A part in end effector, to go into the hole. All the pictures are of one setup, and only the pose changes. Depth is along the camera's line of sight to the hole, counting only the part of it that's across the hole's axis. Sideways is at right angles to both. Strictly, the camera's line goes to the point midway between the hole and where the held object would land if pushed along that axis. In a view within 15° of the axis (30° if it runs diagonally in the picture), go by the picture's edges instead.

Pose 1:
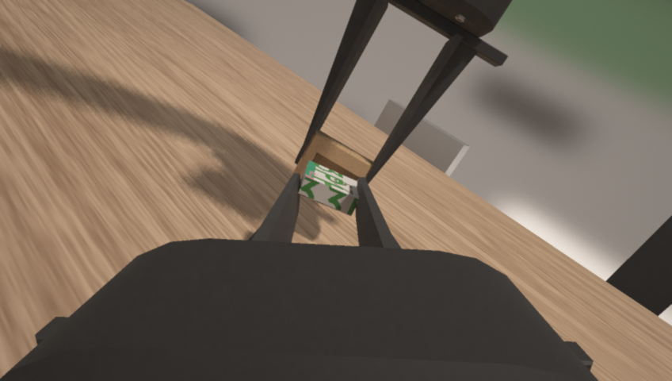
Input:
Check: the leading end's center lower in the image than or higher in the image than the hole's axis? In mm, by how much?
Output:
higher, 2 mm

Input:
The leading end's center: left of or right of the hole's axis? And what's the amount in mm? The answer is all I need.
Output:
right, 1 mm

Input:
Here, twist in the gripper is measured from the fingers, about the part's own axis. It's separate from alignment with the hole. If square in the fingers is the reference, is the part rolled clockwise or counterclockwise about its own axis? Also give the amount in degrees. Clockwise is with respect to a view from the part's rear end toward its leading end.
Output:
clockwise, 21.0°

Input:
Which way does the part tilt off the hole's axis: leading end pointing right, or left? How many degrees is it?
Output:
left, 6.3°

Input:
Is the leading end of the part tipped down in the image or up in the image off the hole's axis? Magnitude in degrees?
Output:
up, 4.2°

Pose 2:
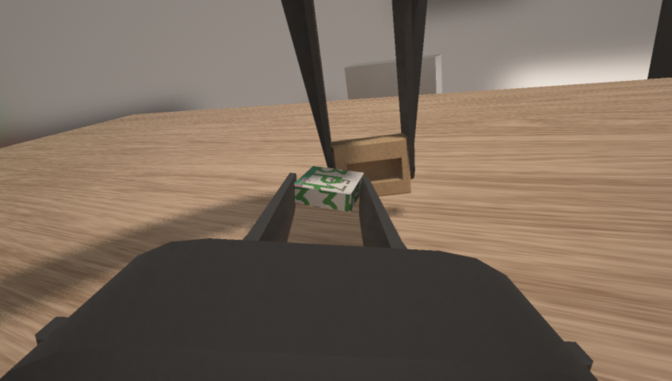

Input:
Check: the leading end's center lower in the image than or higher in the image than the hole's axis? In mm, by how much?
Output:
lower, 2 mm

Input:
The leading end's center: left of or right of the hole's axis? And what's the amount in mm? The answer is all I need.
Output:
left, 20 mm

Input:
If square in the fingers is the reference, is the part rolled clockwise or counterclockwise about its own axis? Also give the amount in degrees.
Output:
counterclockwise, 0.8°

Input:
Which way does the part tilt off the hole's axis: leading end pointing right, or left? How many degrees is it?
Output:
right, 15.7°

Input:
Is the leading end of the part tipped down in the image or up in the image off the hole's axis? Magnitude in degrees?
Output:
up, 5.0°

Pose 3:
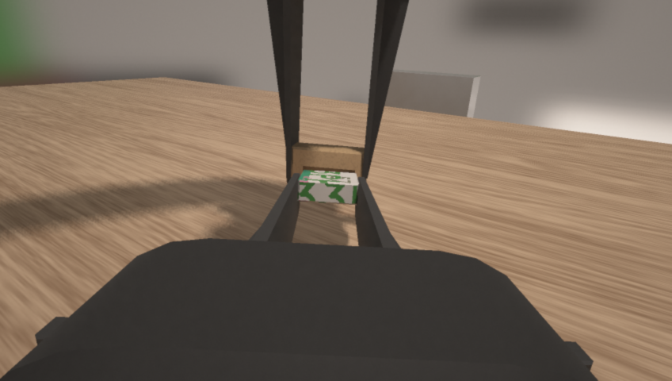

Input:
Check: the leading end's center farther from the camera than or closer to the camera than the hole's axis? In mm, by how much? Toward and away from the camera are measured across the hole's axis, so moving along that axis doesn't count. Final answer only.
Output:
closer, 3 mm

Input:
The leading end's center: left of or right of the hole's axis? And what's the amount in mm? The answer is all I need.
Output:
right, 1 mm

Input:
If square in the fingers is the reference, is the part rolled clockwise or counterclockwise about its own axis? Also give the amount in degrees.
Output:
clockwise, 0.3°

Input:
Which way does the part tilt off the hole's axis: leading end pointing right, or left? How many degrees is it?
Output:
left, 3.3°

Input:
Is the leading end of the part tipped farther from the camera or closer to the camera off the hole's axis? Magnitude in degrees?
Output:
farther, 6.1°

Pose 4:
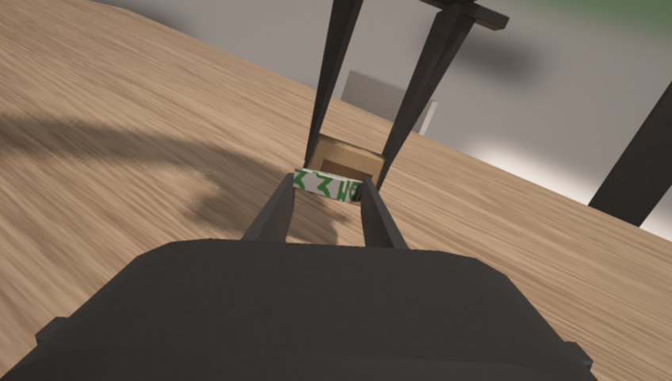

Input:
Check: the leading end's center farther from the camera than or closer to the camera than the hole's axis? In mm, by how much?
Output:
farther, 1 mm

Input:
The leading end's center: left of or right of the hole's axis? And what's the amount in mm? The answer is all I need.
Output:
left, 2 mm

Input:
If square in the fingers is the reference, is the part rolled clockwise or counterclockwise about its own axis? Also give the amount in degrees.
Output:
clockwise, 11.3°

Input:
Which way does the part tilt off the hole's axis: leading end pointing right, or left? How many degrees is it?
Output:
right, 22.7°

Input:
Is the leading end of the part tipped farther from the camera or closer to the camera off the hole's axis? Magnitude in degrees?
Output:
farther, 21.6°
